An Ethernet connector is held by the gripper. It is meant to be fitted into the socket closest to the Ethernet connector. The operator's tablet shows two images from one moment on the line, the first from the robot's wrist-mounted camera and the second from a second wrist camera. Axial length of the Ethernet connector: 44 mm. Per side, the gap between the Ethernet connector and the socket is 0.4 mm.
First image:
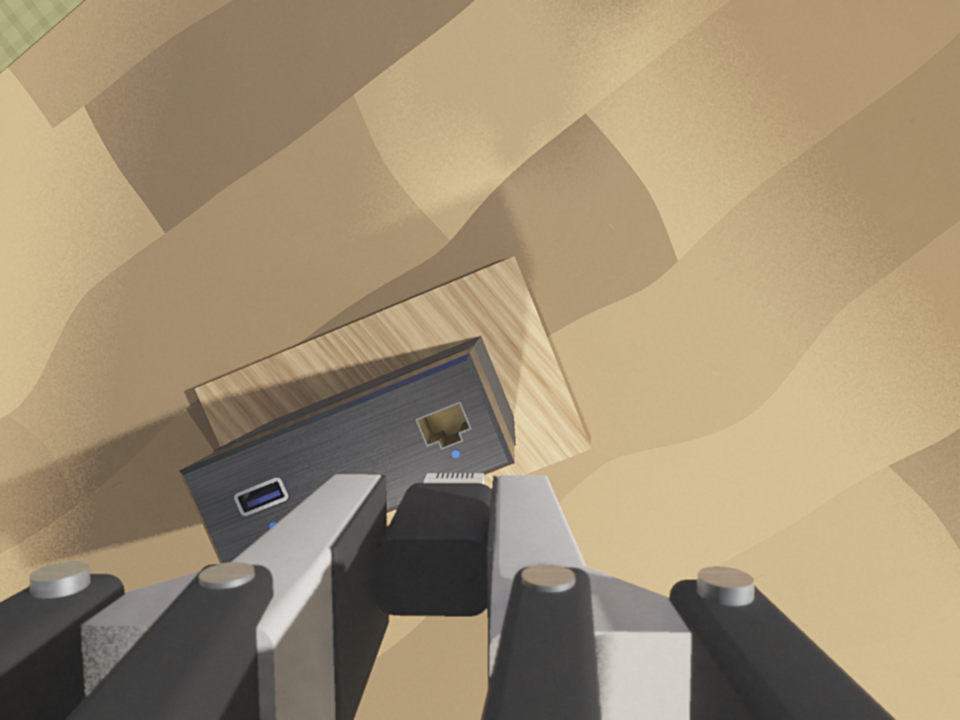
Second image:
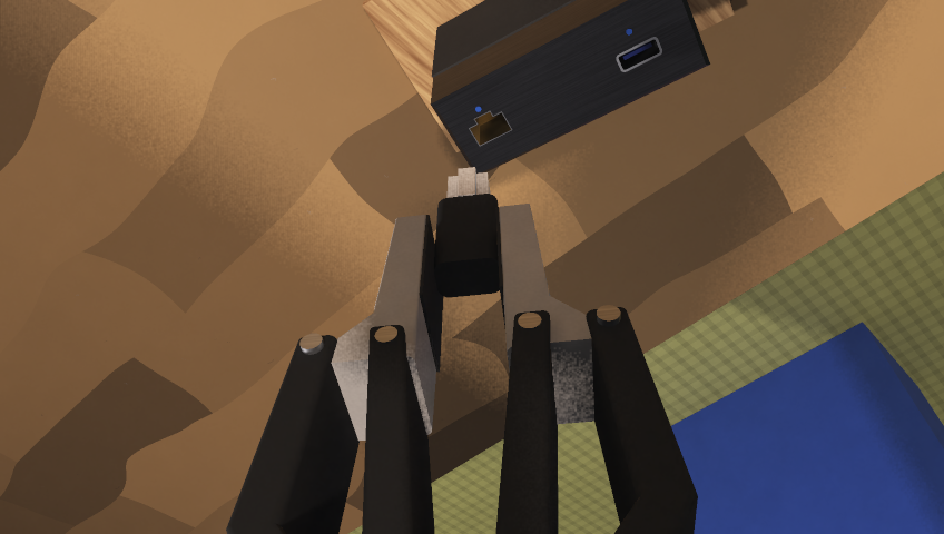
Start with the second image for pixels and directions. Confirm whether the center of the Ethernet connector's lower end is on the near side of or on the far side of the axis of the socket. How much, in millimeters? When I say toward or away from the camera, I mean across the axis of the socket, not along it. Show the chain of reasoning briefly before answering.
Tip at (469, 183), socket at (490, 129)
Gap along the axis ≈ 43.5 mm
Pushed straight in, it lands at (469, 117)
Its miss has a component of 12.2 px to the near side
Scale that way ≈ 2.66 px/mm
Offset = 12.2 / 2.66 = 4.6 mm
So: near side, 4.6 mm

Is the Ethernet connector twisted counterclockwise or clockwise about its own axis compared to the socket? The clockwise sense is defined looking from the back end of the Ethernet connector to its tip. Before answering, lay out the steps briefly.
Across its tip, its midline runs from (449, 185) to (488, 181)
Matched to the socket, that would run from (452, 191) to (486, 175)
So it's rolled about 22° clockwise
So: clockwise
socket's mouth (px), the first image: (443, 424)
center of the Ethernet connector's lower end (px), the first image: (456, 489)
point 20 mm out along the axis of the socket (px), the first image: (435, 439)
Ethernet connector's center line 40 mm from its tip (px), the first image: (435, 565)
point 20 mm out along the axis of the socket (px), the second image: (491, 157)
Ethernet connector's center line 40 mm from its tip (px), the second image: (468, 267)
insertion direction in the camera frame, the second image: [0.00, -0.61, 0.79]
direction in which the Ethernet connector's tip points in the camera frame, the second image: [0.00, -0.61, 0.79]
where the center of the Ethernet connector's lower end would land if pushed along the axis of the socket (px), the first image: (468, 443)

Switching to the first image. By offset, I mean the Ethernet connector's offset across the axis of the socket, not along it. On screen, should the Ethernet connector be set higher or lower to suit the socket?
higher

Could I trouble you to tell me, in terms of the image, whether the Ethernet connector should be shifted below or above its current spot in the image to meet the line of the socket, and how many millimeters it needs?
Above, 5.3 mm
